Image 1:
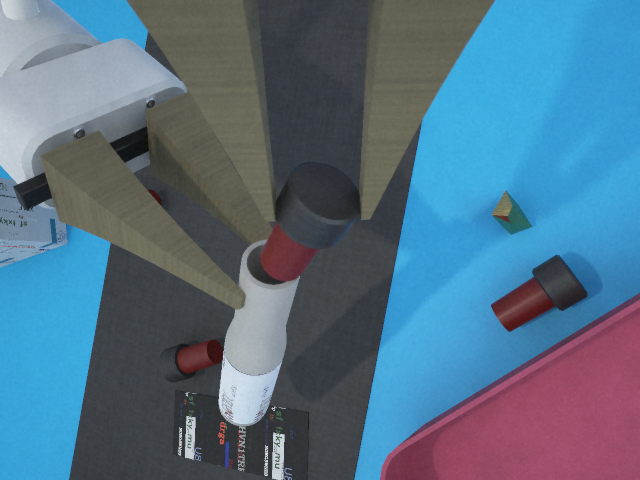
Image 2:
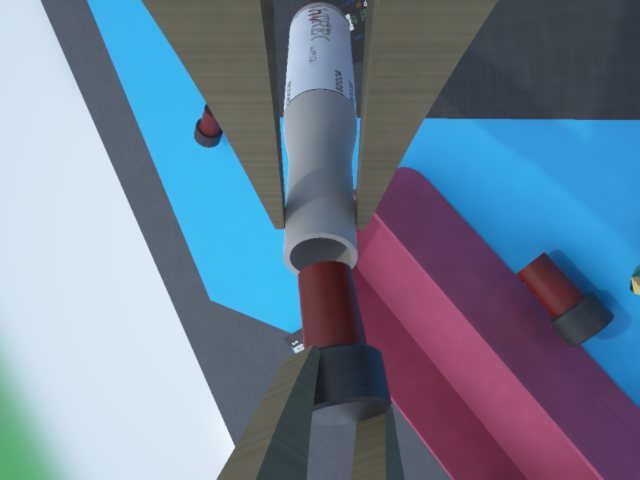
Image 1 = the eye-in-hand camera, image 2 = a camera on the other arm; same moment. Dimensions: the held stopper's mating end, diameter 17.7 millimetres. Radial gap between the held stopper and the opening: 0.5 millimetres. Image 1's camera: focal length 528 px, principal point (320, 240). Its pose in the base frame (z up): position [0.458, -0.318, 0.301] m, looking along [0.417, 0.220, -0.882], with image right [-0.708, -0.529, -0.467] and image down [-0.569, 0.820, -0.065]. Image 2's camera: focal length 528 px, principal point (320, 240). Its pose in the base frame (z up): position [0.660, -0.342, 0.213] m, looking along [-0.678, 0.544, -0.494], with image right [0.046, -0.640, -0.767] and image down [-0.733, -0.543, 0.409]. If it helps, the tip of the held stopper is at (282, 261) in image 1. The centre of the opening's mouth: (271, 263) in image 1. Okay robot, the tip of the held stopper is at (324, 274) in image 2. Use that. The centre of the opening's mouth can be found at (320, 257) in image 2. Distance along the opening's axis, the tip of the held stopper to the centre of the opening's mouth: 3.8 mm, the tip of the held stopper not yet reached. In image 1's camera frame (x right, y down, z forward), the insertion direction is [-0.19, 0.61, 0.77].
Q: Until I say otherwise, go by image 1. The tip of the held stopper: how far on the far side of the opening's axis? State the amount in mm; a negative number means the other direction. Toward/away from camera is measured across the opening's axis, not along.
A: -1
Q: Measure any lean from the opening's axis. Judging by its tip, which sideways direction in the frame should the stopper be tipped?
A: Right
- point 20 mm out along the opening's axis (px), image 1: (278, 230)
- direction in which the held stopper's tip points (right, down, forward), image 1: [-0.39, 0.56, 0.73]
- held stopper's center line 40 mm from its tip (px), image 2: (345, 408)
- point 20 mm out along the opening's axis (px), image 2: (320, 313)
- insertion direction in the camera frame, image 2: [0.00, -0.75, 0.66]
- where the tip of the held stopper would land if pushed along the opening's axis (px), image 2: (324, 264)
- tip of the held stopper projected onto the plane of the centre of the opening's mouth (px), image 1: (280, 267)
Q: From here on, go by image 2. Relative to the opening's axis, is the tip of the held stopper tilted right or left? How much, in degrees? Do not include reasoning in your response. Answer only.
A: left, 7.3 degrees
